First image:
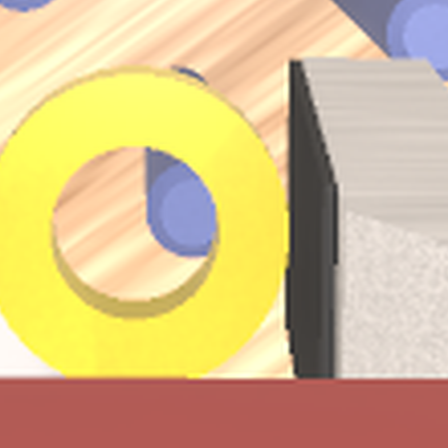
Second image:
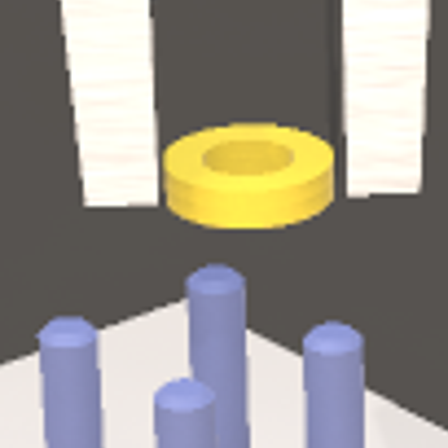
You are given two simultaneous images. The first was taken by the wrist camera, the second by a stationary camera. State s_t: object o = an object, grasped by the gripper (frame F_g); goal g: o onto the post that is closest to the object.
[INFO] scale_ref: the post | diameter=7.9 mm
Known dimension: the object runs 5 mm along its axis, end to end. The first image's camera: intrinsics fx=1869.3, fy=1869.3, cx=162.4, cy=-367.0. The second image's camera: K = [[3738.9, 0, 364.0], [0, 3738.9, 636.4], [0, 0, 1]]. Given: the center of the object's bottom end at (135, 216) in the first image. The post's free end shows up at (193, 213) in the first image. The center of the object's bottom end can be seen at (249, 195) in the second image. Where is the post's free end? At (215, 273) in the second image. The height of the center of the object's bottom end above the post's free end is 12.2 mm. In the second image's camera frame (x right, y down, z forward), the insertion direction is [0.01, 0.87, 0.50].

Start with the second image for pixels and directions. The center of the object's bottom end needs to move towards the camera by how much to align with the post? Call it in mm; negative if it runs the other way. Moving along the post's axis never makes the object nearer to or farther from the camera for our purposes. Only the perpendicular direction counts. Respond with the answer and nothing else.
-2
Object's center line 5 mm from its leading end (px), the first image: (135, 231)
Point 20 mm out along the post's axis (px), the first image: (201, 272)
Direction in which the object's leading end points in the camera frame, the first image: [-0.01, 0.09, 1.00]
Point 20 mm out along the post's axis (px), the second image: (210, 136)
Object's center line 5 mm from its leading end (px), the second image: (248, 160)
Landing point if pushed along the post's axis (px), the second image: (251, 279)
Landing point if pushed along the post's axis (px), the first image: (135, 184)
